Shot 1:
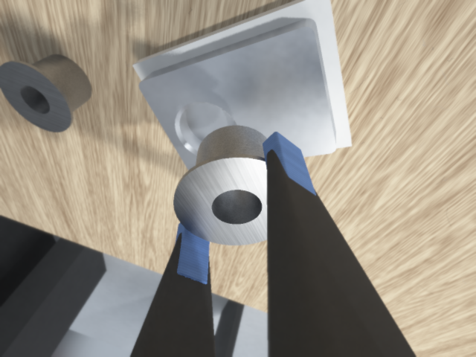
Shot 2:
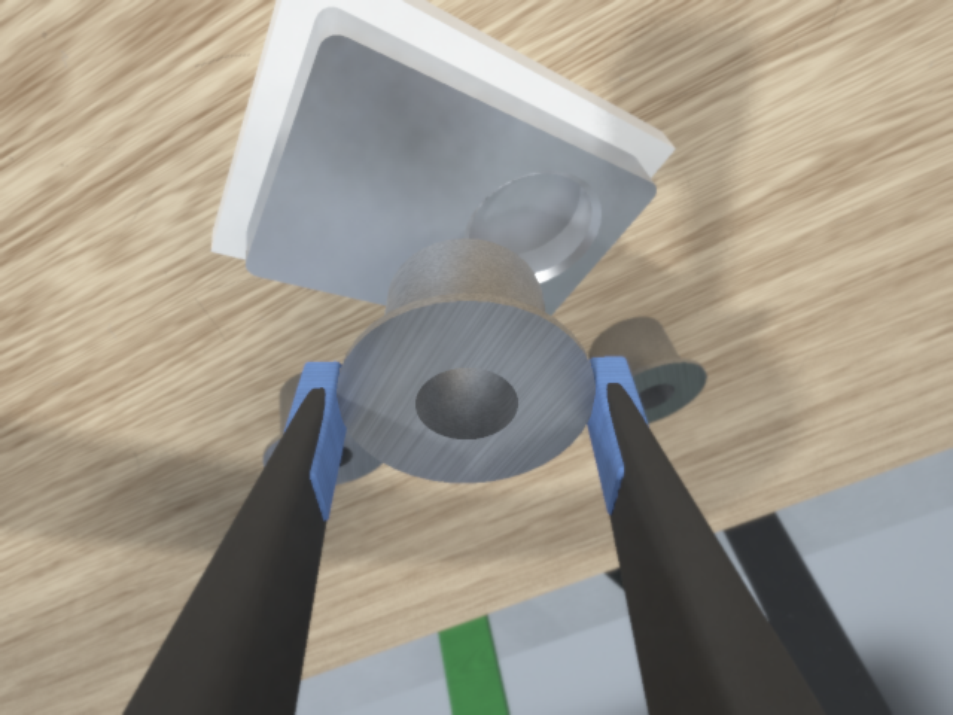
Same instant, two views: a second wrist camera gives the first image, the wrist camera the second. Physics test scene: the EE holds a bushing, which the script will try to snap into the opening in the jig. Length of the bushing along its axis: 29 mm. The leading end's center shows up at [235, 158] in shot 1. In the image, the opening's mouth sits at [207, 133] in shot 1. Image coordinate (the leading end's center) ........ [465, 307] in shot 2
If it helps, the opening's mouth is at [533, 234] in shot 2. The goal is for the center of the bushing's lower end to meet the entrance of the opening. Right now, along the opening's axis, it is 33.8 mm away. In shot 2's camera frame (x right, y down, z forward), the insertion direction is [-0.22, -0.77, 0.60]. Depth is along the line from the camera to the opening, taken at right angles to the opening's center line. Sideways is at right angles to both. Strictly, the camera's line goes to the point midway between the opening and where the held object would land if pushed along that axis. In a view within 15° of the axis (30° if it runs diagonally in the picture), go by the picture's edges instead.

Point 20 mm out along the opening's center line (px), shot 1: [194, 154]
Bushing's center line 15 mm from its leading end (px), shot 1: [236, 181]
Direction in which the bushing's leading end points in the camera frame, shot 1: [-0.02, -0.66, 0.75]
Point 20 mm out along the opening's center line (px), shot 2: [555, 284]
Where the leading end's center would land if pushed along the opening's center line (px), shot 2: [436, 211]
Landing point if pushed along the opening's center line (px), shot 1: [251, 119]
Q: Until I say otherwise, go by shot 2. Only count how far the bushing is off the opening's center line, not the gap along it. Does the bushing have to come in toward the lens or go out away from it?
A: out
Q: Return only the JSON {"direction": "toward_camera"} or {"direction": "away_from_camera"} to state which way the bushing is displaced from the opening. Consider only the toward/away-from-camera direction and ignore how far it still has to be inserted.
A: {"direction": "toward_camera"}
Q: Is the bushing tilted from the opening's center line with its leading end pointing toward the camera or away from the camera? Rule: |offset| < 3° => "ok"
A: Away
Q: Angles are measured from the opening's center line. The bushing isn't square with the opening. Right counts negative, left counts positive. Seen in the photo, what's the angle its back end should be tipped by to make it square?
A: -7°
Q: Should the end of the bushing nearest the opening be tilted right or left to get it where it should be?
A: left
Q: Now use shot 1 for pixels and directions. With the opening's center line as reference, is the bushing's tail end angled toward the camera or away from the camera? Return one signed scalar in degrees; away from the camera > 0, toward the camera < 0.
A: -8
